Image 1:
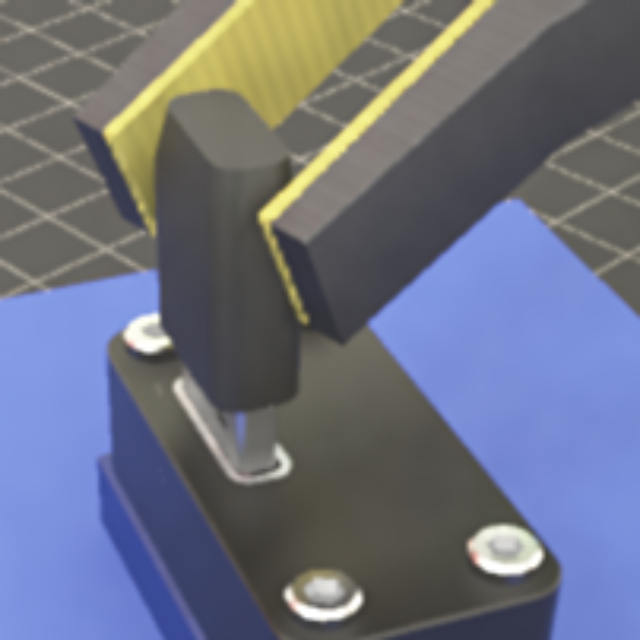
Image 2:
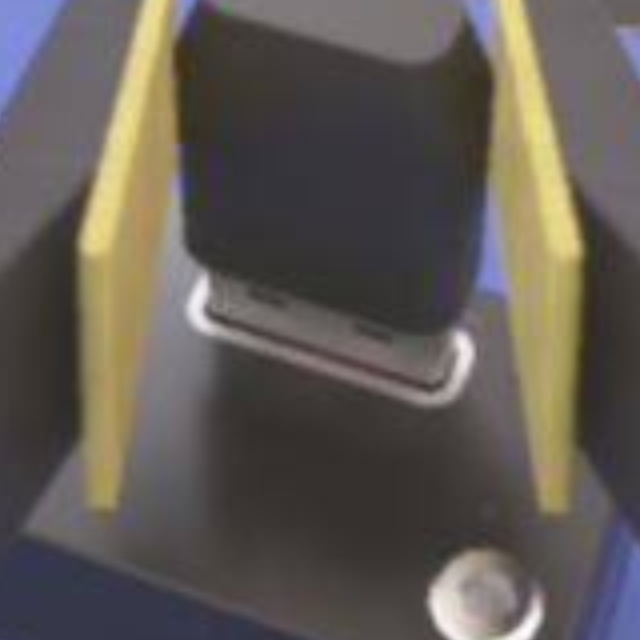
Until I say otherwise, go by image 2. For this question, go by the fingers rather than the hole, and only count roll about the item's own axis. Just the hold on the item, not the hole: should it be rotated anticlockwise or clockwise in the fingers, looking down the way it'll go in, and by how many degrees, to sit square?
Anticlockwise, 21.0°
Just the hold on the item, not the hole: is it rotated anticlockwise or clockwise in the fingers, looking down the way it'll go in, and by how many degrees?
Clockwise, 21.0°
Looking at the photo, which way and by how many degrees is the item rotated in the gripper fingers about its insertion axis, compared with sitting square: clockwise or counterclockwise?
clockwise, 21.0°
